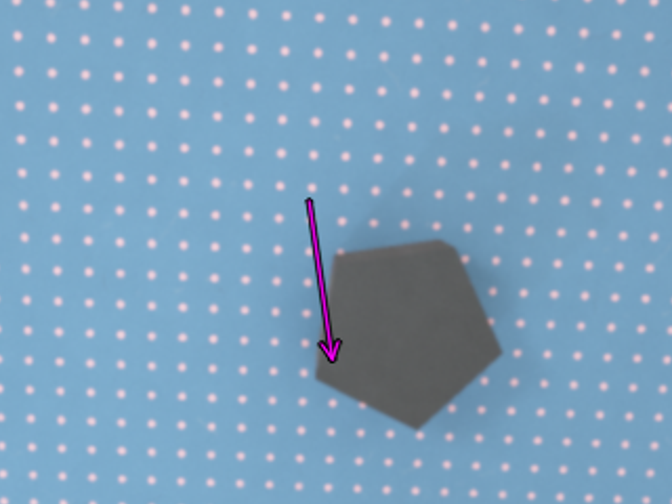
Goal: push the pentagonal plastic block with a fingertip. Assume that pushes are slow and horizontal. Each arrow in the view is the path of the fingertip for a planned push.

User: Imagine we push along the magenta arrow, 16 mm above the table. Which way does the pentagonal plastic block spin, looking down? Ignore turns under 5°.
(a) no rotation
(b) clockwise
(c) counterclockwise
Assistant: c
